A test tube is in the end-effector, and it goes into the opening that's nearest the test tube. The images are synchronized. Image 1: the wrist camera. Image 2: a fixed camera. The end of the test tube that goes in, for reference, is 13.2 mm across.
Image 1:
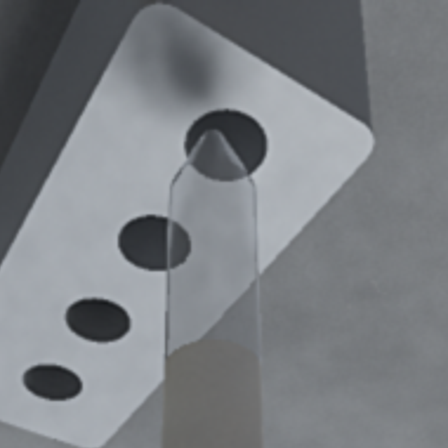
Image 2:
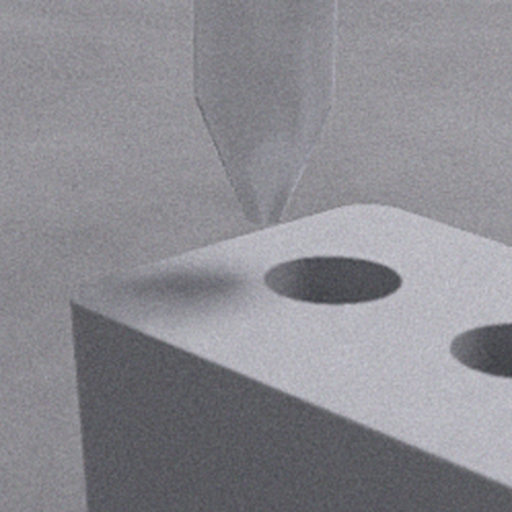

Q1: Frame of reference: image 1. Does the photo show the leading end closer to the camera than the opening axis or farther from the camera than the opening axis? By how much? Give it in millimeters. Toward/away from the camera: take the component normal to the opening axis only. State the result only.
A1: 6.4 mm closer
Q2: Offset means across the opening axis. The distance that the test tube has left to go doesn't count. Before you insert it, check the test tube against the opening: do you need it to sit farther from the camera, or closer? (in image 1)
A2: Farther
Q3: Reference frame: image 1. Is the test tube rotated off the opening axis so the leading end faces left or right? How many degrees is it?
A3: 1° left
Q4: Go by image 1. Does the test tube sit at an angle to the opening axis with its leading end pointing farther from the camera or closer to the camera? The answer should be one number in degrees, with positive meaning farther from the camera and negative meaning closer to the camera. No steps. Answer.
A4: -2
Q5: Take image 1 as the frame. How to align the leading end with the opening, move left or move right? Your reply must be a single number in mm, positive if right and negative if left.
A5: 2.2
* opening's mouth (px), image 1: (226, 146)
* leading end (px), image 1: (212, 138)
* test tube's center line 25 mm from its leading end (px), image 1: (212, 262)
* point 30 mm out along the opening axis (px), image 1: (223, 284)
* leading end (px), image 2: (262, 219)
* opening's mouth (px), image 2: (333, 279)
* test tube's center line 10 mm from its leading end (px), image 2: (263, 118)
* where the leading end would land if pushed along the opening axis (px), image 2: (264, 280)
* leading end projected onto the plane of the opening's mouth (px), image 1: (213, 111)
